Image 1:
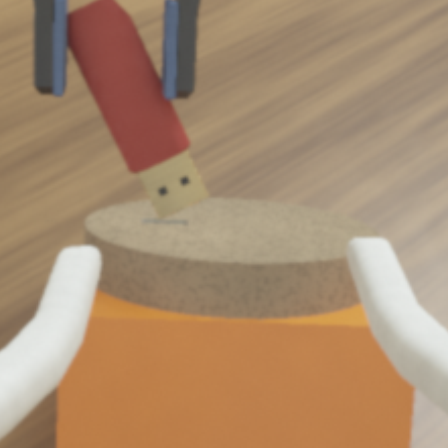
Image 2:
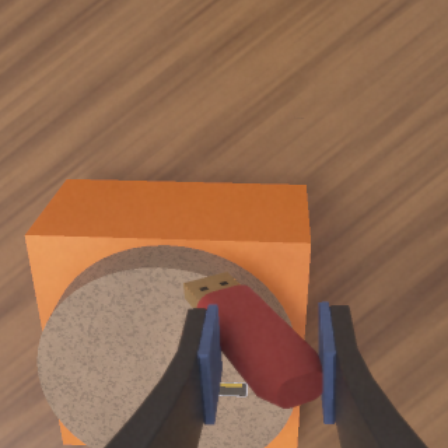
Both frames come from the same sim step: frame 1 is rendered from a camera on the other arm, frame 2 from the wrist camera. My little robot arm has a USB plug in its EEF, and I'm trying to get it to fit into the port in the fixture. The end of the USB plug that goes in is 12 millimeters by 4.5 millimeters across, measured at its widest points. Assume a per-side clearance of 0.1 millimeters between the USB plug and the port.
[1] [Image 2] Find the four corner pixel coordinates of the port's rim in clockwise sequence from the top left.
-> [205, 382], [246, 383], [246, 396], [206, 394]
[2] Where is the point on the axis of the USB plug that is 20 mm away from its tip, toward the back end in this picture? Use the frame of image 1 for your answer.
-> [145, 126]
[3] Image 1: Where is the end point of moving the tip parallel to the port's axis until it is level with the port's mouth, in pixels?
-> [181, 264]
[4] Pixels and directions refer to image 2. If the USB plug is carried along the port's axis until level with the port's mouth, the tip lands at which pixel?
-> [211, 259]
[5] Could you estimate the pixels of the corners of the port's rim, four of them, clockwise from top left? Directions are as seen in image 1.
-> [142, 219], [187, 220], [188, 224], [142, 222]
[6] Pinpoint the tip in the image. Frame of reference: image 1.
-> [183, 206]
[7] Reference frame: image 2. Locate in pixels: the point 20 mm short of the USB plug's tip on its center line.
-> [238, 320]
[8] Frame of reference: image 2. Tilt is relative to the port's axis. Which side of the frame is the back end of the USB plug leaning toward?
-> Right
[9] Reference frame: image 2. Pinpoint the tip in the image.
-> [206, 284]
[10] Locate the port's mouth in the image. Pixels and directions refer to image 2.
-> [226, 389]
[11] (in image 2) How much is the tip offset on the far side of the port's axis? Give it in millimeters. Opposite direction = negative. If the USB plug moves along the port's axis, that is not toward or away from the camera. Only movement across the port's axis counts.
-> -43
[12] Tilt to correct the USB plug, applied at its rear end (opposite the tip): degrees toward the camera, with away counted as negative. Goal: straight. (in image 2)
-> -8°
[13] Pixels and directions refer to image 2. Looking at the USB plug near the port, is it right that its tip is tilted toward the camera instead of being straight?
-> No
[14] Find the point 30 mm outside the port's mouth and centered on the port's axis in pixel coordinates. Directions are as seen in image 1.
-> [169, 111]
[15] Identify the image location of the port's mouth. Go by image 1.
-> [165, 221]
